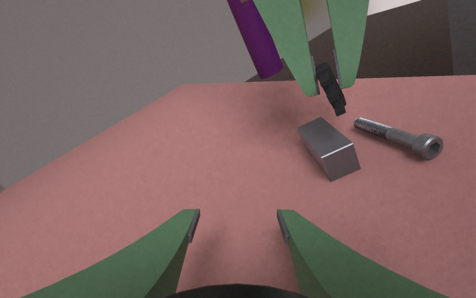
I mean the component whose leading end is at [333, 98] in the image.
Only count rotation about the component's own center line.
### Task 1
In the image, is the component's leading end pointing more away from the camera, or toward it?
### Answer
toward

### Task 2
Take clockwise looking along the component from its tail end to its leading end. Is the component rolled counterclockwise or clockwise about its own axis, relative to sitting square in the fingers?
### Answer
clockwise

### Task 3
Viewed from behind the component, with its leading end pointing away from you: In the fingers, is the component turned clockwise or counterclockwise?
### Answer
clockwise

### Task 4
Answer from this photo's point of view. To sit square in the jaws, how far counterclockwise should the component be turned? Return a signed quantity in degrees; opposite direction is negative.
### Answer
-14.7
